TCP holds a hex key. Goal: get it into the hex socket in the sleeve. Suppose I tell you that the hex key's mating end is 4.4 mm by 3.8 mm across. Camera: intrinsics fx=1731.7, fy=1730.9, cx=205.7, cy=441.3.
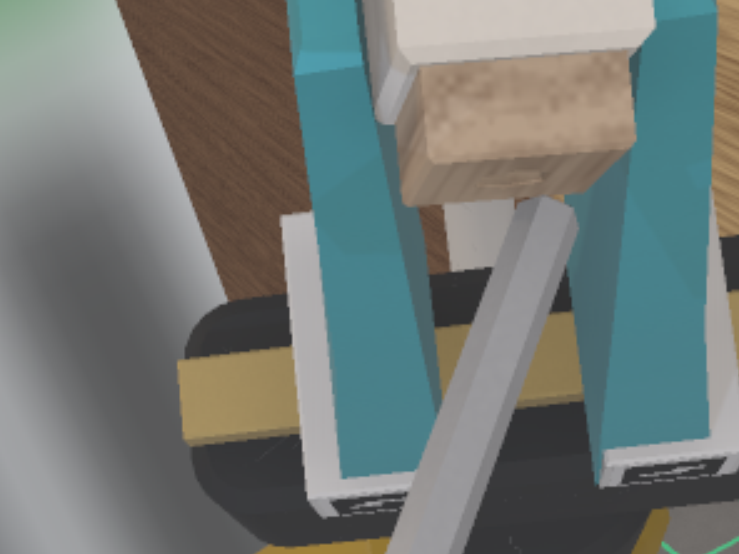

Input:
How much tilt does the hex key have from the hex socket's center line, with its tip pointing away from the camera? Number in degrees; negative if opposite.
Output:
26

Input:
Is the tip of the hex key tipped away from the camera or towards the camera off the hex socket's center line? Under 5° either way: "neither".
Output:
away

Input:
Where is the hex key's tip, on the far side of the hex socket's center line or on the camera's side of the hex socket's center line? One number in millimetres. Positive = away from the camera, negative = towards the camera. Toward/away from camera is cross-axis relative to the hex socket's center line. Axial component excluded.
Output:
-1

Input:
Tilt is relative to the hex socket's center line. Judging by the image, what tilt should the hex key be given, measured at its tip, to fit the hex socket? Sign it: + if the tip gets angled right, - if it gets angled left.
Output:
-21°

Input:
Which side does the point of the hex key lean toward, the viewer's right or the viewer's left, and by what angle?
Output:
The viewer's right, 21°

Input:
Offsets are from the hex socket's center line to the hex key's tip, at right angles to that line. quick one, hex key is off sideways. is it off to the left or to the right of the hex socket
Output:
to the right

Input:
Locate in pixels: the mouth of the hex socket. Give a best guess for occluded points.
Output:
(512, 179)

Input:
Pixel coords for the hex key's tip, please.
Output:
(549, 212)

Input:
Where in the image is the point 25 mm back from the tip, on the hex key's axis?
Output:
(430, 536)

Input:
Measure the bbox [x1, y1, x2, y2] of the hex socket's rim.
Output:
[478, 171, 547, 187]

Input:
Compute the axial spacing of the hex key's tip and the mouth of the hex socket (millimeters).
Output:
3 mm

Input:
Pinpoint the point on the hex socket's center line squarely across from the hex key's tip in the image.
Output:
(516, 219)

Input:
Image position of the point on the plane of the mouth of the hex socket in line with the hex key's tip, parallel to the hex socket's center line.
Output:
(545, 172)
